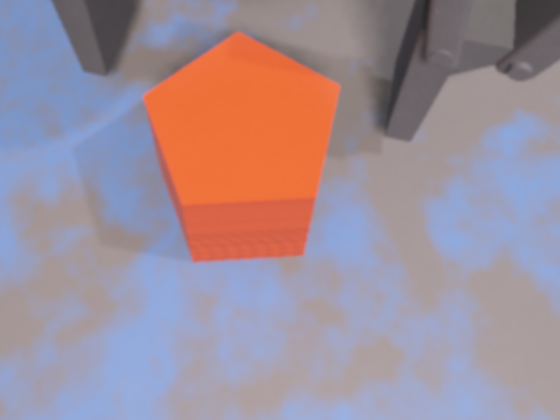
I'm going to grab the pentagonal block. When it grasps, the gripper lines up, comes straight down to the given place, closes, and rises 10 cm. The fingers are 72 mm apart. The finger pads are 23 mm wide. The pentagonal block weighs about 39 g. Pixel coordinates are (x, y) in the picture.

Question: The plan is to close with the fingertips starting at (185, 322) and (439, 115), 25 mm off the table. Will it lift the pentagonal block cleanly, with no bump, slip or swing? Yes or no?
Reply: No
